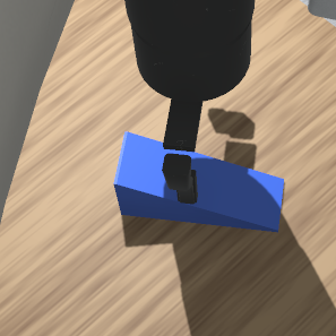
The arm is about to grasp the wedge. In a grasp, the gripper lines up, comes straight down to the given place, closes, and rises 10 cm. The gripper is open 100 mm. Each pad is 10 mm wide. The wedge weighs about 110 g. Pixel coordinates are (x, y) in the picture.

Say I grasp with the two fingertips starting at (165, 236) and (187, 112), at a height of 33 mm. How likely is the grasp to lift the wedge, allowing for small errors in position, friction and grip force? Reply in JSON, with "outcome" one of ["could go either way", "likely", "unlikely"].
{"outcome": "could go either way"}
